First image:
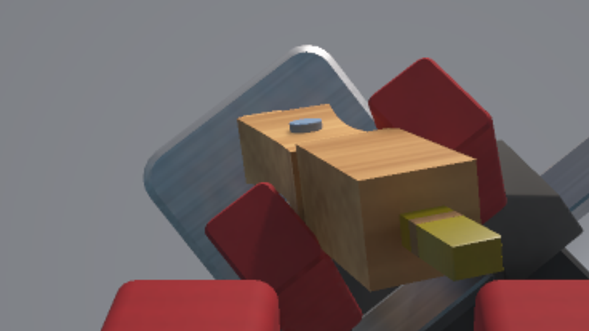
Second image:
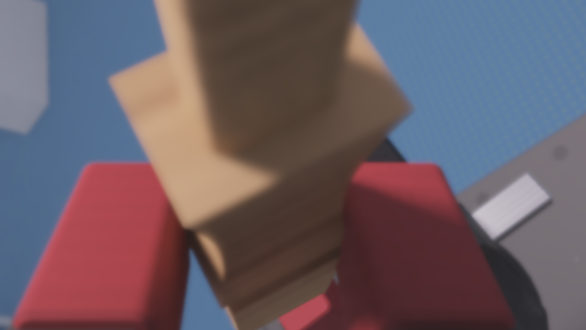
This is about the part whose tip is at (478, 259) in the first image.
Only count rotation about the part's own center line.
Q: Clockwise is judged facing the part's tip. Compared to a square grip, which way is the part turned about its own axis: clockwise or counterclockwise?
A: clockwise
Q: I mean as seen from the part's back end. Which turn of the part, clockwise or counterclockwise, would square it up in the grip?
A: clockwise
